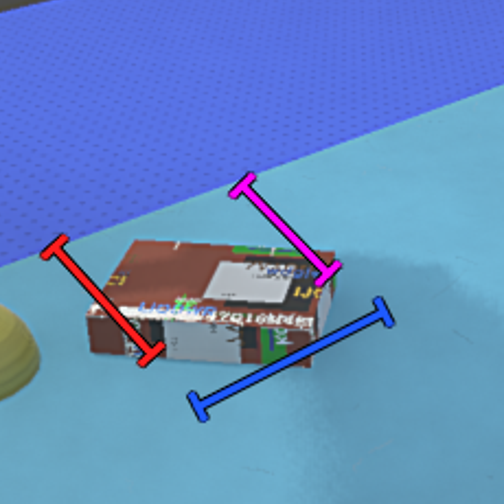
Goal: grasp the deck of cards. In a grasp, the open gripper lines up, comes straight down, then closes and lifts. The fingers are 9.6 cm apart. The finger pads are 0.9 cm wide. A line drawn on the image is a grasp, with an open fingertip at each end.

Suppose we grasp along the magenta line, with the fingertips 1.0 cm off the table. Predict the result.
A finger hits the deck of cards on the way in.
